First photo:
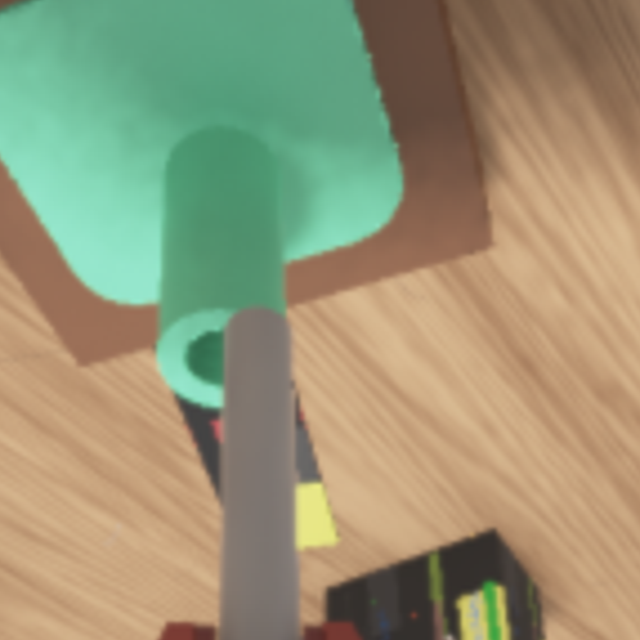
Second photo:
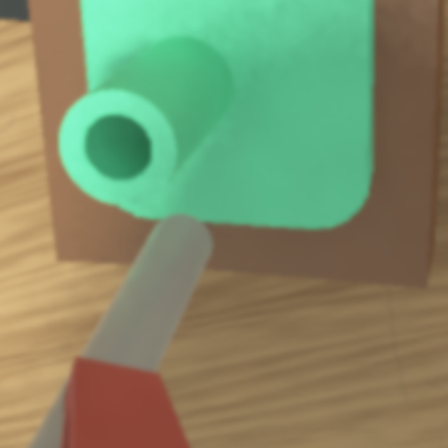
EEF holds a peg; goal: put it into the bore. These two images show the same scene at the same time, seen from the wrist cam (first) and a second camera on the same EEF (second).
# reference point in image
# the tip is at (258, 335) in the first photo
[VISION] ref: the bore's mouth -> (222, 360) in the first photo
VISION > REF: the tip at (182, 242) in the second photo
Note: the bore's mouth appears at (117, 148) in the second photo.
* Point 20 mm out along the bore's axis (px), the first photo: (222, 465)
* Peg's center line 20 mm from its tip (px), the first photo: (258, 445)
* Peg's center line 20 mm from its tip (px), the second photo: (151, 300)
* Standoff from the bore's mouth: 12 mm
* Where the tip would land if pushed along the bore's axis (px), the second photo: (201, 214)
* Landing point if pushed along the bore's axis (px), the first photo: (257, 272)
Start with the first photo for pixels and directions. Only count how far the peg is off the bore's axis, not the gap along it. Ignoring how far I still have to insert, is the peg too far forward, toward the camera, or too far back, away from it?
It's too far forward.
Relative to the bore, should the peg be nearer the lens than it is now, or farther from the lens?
Farther
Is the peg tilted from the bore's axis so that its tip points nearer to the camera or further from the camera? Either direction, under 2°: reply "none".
Further
